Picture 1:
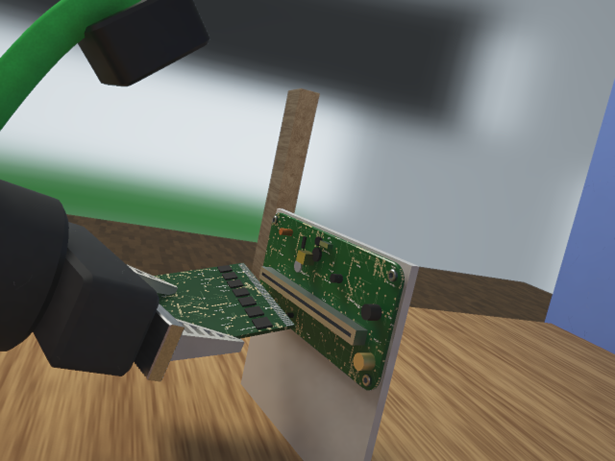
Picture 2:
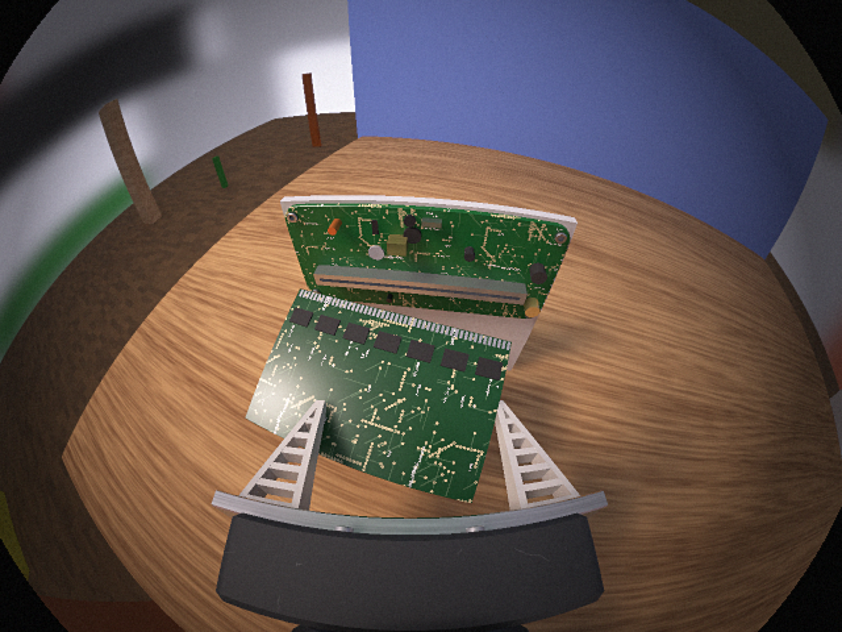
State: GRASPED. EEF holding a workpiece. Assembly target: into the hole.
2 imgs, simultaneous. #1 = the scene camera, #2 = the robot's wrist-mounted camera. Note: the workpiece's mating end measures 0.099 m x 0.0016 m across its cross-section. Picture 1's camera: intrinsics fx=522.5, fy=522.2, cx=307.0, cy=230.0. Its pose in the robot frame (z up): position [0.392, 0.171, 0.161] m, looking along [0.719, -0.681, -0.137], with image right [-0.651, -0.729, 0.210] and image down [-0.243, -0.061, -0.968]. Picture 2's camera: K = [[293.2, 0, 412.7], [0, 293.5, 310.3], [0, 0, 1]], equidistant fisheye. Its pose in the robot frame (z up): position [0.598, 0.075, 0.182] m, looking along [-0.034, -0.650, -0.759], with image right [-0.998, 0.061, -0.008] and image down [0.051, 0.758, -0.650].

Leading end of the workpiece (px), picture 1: [265, 290]
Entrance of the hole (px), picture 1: [299, 300]
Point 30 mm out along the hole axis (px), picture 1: [250, 297]
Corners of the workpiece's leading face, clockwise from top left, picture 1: [244, 263], [293, 322], [293, 325], [245, 266]
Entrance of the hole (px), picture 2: [416, 288]
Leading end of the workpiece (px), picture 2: [397, 313]
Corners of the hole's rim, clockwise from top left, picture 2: [323, 278], [515, 297], [514, 299], [324, 281]
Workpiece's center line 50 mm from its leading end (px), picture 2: [357, 427]
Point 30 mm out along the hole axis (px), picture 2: [407, 340]
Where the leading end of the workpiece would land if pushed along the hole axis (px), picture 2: [404, 282]
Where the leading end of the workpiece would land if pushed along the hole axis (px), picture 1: [295, 291]
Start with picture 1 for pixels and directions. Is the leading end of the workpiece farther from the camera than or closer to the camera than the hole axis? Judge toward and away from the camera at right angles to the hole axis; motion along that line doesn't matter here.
Farther
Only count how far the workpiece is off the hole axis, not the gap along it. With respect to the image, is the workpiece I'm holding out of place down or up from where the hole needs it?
up
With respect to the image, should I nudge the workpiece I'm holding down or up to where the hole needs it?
down
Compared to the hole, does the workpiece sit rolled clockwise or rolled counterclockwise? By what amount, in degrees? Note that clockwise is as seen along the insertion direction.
0 degrees
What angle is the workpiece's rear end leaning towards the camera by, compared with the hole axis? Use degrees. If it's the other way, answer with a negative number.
-14
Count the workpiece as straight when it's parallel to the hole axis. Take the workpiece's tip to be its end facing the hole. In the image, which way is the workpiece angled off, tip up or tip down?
Tip up
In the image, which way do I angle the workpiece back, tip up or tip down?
Tip down
